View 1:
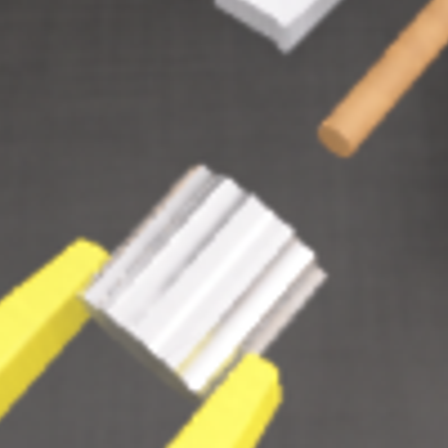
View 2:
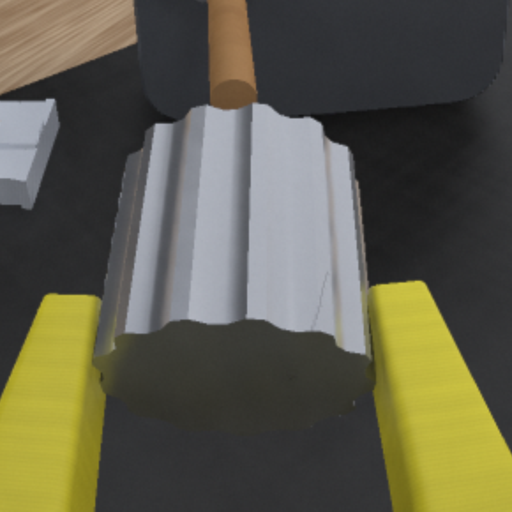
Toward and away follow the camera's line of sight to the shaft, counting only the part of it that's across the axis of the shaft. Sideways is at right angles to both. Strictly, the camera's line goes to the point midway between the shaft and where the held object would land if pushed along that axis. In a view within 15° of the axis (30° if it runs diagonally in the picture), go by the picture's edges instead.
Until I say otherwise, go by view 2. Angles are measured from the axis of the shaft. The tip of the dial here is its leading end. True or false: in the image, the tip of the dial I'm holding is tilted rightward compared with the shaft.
True

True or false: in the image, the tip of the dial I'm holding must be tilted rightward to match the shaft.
False

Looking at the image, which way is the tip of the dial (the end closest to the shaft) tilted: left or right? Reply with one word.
right

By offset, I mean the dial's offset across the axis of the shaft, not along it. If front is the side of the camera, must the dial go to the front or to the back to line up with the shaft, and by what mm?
To the back, 1.3 mm.

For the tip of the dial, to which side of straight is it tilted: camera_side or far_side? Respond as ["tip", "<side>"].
["tip", "camera_side"]
